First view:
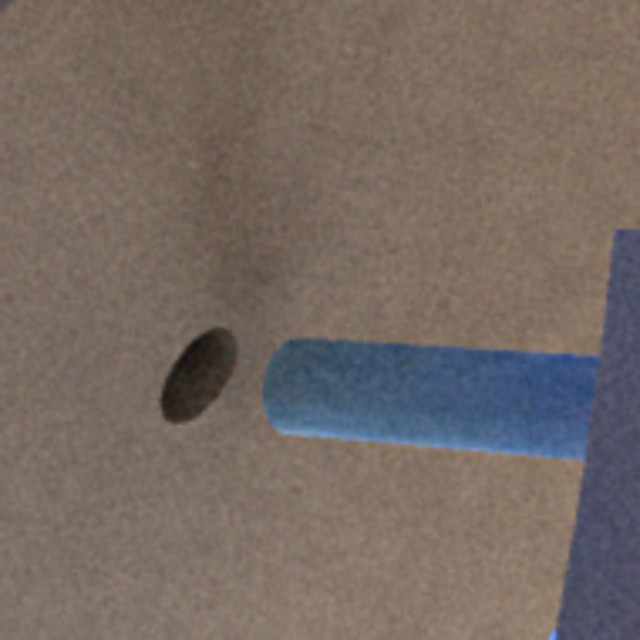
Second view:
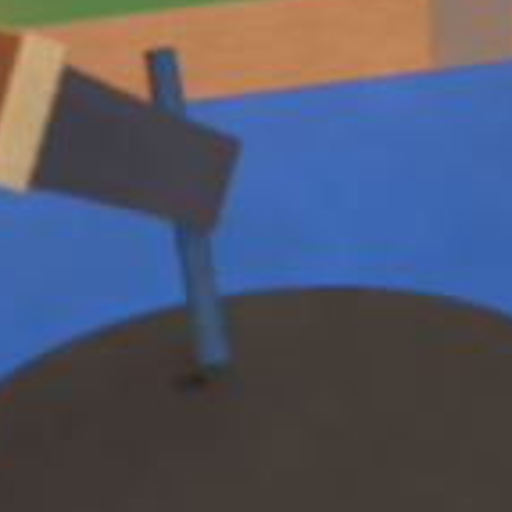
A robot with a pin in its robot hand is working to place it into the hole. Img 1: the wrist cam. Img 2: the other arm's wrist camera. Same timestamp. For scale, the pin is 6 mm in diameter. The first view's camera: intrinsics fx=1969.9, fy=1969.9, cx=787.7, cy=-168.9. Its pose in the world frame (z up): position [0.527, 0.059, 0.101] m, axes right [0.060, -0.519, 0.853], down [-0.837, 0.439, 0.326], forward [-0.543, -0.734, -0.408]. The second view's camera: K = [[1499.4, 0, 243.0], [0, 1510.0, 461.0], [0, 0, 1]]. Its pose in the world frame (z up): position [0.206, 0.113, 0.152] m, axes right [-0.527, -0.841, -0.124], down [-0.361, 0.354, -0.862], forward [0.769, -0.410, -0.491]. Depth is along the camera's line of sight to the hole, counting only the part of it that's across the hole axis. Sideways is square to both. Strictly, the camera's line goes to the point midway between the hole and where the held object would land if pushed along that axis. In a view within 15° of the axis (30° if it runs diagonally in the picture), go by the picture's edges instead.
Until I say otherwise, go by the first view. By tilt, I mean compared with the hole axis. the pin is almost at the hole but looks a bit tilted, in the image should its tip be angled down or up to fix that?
its tip should be angled up.

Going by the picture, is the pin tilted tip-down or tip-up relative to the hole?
tip-down

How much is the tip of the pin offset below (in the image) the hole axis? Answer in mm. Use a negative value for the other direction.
-2.4

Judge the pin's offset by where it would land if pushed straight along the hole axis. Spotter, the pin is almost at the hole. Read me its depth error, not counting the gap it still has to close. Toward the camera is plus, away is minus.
-4.6 mm

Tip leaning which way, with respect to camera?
Away from the camera.
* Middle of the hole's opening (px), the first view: (199, 375)
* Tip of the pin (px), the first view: (294, 385)
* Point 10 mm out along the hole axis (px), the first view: (320, 448)
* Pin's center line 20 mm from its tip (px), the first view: (554, 405)
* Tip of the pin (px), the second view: (213, 362)
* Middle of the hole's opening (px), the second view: (188, 382)
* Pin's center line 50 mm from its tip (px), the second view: (165, 86)
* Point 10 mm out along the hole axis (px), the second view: (180, 333)
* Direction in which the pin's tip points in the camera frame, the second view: [0.17, 0.98, 0.11]
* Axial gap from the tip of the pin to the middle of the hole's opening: 3.5 mm
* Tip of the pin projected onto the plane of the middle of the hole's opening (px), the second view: (216, 379)
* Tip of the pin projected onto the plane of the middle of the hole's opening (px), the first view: (253, 361)

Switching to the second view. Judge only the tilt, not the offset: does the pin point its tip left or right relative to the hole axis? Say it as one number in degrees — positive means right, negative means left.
+1
